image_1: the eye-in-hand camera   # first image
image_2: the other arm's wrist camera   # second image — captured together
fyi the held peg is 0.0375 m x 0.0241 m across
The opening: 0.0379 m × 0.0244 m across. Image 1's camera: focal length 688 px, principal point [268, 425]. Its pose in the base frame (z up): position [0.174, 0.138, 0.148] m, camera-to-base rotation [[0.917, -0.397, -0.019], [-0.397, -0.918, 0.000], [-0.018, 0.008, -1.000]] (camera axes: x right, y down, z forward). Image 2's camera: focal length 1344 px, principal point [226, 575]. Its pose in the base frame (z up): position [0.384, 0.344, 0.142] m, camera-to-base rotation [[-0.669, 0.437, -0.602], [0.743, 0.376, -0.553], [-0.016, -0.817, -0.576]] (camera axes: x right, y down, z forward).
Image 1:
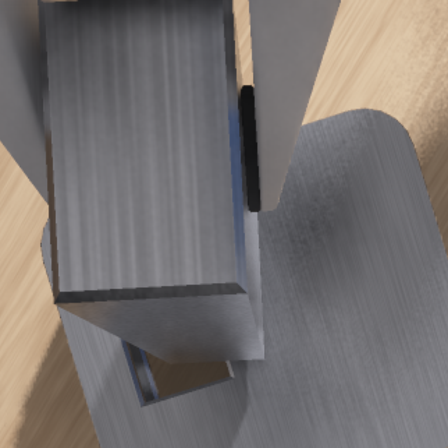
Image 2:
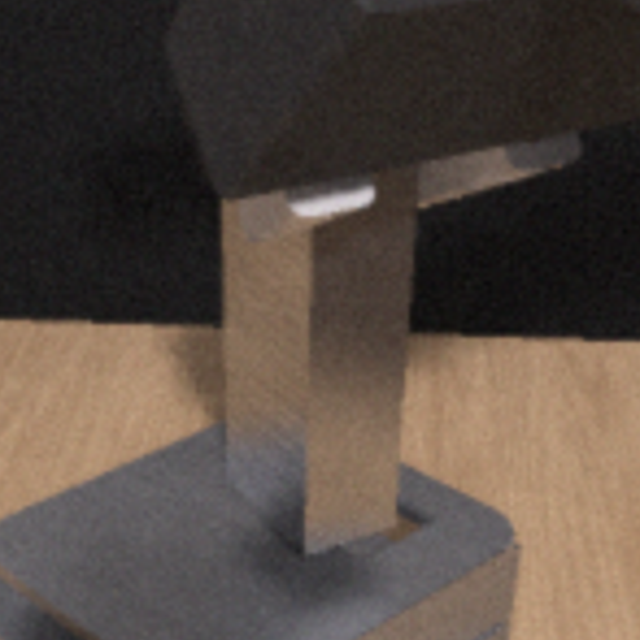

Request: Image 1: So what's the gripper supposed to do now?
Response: Twist the held peg 14 degrees anticlockwise, as seen from its rear end. Shift the held peg 13.7 mm to the left and 7.3 mm toward the bottom of the picture. Then push it straight in.

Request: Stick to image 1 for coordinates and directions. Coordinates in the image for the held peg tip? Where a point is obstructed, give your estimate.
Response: [214, 288]

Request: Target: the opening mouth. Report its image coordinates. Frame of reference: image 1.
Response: [166, 321]

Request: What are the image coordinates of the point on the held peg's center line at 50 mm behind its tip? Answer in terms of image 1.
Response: [187, 236]

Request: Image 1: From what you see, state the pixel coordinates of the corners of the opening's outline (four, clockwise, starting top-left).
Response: [102, 267], [188, 240], [230, 375], [143, 402]

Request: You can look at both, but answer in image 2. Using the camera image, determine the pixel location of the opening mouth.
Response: [343, 506]

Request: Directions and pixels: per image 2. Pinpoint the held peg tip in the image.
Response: [308, 507]

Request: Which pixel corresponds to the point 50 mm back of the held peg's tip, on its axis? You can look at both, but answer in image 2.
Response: [313, 312]

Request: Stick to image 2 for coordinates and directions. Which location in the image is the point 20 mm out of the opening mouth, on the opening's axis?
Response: [346, 436]

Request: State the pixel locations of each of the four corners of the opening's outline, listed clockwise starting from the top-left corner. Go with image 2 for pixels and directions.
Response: [255, 495], [324, 461], [433, 518], [364, 556]

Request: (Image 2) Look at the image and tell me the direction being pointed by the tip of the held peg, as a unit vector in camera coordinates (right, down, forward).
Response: [0.02, 0.82, 0.58]

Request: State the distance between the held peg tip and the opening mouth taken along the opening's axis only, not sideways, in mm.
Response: 7.8 mm

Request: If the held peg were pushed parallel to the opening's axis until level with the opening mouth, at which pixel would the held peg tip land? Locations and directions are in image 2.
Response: [308, 534]

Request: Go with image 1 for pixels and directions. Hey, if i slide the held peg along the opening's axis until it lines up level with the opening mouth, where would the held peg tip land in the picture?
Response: [217, 294]

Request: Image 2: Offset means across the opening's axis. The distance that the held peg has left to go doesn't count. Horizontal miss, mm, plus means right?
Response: -8.4 mm
